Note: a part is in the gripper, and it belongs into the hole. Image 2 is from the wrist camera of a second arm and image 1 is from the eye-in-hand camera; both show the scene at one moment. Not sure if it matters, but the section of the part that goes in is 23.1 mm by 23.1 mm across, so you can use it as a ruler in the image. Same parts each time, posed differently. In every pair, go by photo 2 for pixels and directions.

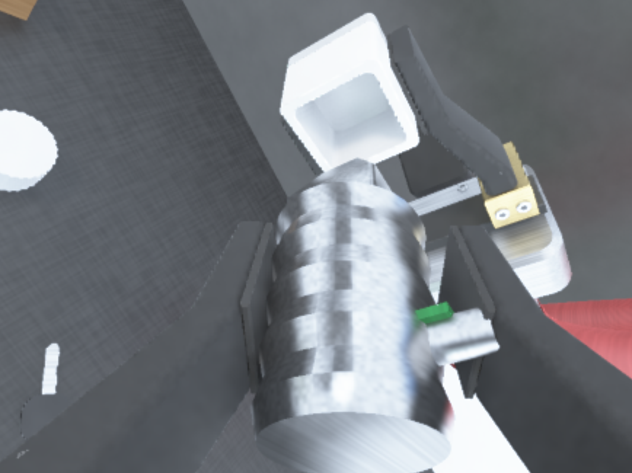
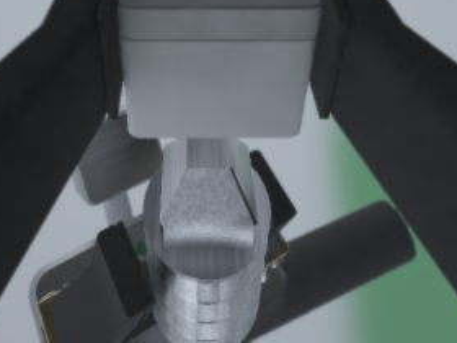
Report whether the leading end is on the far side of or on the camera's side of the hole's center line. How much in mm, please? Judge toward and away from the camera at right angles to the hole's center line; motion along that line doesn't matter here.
1.3 mm to the far side
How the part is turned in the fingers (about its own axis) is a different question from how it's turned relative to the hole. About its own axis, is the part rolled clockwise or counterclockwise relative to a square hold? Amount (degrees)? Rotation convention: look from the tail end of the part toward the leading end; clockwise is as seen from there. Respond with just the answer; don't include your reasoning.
30° counterclockwise
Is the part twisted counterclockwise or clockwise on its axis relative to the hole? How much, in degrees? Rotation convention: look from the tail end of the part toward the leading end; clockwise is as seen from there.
0°
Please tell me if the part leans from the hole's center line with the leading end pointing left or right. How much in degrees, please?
0°

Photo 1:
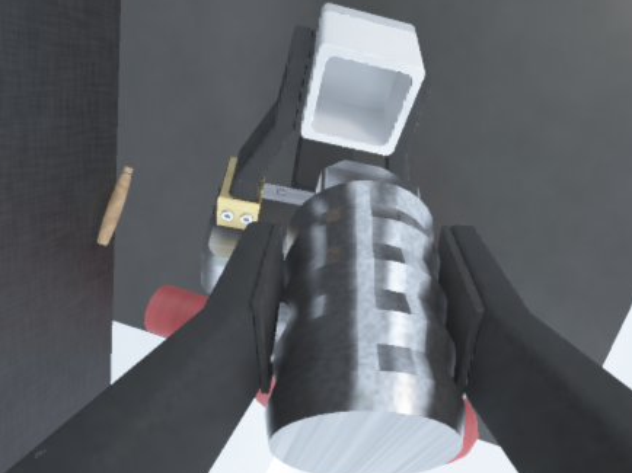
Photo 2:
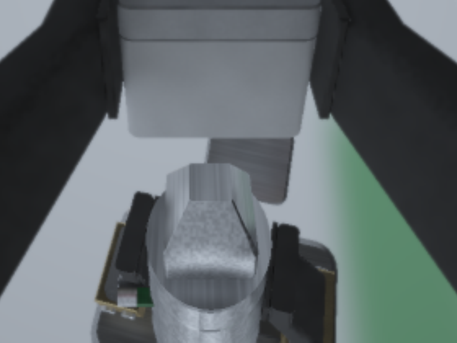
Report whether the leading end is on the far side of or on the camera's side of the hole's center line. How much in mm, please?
1.0 mm to the camera's side
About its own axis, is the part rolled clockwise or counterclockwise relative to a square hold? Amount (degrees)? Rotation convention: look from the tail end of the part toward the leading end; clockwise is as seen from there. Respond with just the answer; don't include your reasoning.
13° clockwise
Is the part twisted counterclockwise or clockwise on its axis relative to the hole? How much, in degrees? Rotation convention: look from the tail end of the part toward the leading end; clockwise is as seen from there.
0°
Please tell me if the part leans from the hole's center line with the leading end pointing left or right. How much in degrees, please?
0°
